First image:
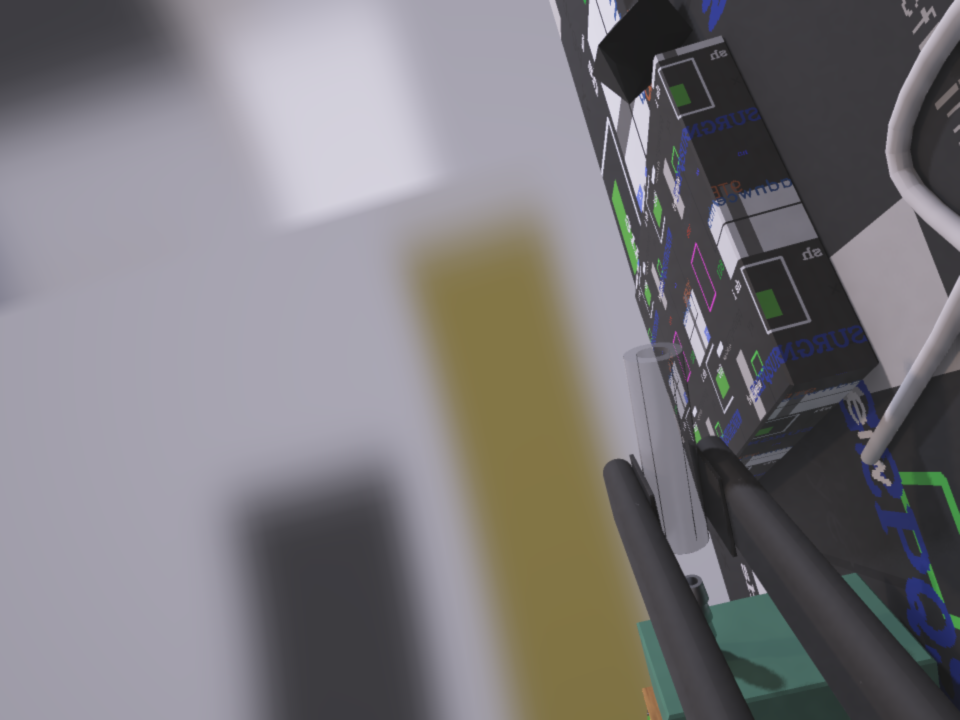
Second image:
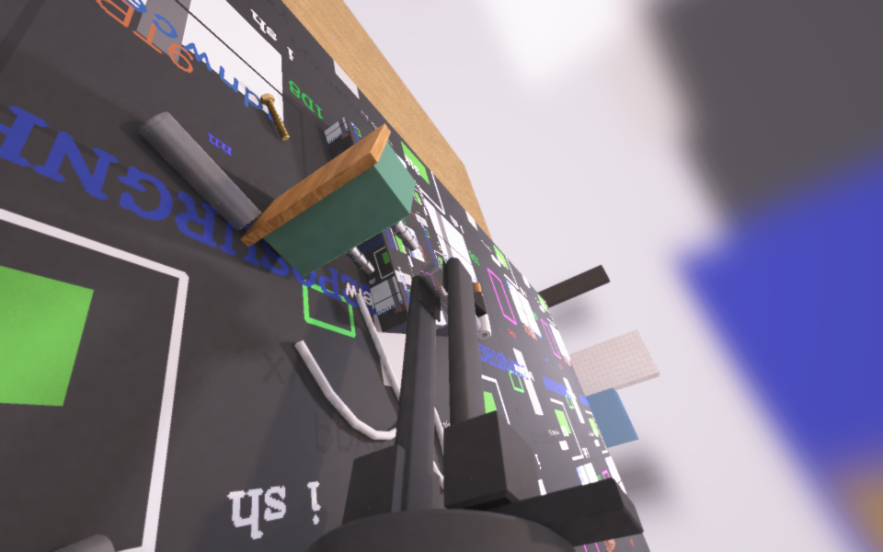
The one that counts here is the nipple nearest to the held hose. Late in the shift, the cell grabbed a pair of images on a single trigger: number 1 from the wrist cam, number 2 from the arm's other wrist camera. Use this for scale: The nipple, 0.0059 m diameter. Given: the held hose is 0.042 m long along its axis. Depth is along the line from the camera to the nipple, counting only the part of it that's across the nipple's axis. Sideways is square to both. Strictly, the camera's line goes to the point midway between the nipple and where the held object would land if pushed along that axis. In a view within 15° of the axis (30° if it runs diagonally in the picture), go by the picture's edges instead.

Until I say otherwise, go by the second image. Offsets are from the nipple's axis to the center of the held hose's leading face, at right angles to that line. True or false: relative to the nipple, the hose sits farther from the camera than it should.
False

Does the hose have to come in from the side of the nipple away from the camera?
No

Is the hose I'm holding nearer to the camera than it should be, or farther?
It's nearer than it should be.

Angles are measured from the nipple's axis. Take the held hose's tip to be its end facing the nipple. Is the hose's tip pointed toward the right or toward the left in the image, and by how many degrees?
Toward the right, 3°

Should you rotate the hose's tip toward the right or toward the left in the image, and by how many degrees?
Toward the left, 3°

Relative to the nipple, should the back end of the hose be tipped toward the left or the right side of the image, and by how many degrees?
Toward the right side, 3 degrees
